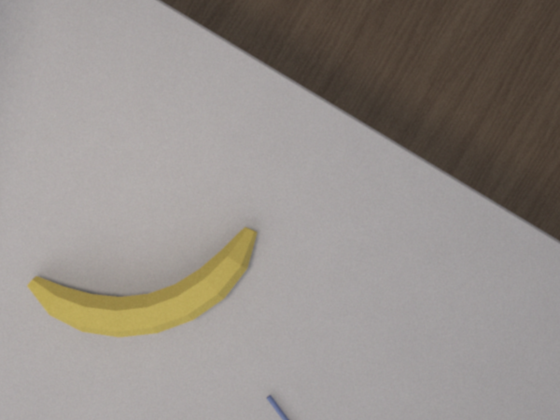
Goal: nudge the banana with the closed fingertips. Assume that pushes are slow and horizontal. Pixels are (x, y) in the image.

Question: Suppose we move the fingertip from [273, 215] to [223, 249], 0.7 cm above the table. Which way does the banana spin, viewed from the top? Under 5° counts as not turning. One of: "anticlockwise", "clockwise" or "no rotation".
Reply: no rotation
